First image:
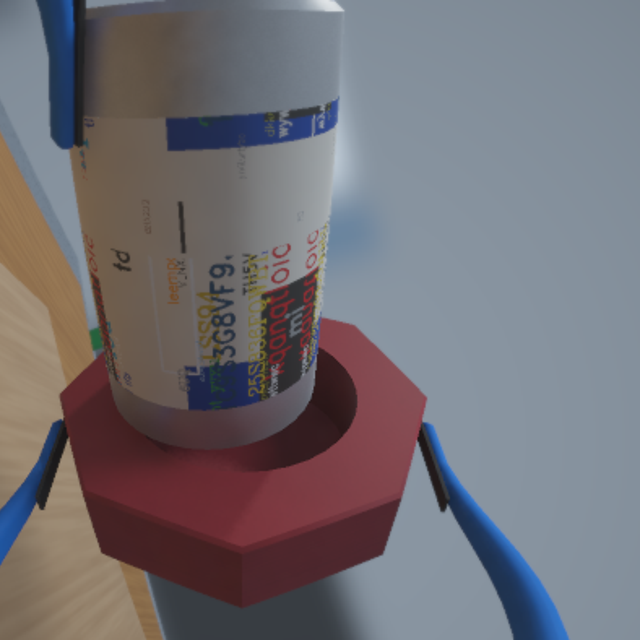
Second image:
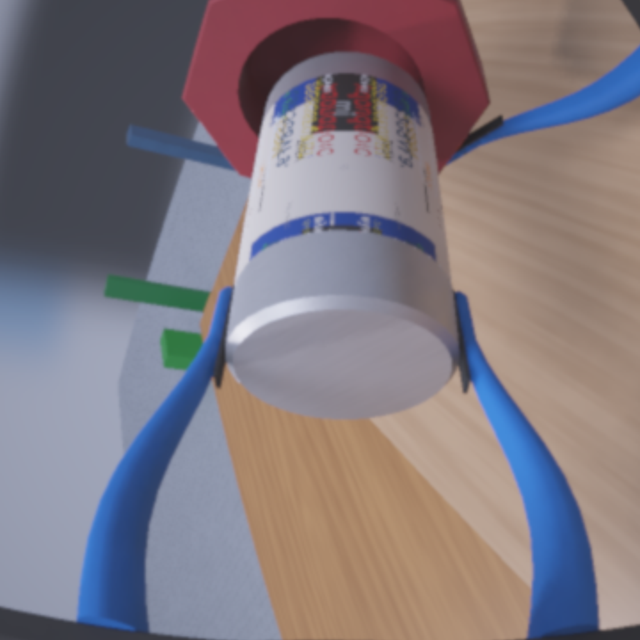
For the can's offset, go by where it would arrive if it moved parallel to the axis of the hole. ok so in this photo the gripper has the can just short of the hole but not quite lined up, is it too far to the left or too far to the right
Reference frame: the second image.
too far to the right
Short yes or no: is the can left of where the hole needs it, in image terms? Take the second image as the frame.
No
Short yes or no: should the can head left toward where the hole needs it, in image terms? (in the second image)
Yes
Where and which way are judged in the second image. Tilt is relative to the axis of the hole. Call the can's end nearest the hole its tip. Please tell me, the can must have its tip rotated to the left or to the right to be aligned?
To the right.
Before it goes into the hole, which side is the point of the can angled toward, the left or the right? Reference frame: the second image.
It's angled toward the left.
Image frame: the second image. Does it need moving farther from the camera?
No.
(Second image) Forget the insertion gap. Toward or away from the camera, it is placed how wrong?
Too far away from the camera
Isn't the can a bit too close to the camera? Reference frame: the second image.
No
